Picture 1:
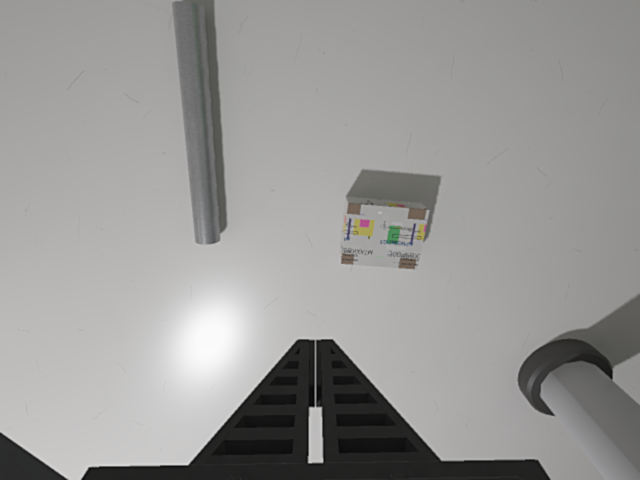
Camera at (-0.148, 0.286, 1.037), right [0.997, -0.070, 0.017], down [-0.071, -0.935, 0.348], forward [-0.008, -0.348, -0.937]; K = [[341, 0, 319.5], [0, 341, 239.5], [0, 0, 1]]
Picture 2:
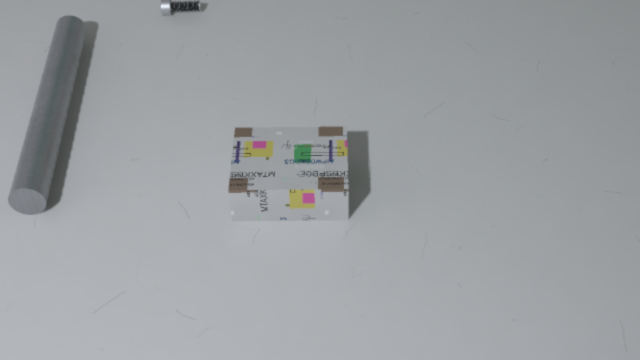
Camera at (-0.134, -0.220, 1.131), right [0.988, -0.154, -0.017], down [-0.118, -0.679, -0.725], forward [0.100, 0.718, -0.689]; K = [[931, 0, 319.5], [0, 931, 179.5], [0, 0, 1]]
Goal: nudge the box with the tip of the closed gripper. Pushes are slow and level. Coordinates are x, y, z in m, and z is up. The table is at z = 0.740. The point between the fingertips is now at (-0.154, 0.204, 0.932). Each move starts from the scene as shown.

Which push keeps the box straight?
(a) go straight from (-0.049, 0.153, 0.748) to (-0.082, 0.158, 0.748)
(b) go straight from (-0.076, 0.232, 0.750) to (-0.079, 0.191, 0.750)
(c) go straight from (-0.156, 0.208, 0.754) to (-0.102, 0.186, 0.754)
(c)

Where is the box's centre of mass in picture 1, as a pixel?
(381, 232)

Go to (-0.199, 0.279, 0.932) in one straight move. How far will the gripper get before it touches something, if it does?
All the way

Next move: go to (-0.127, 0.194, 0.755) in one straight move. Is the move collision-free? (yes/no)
no
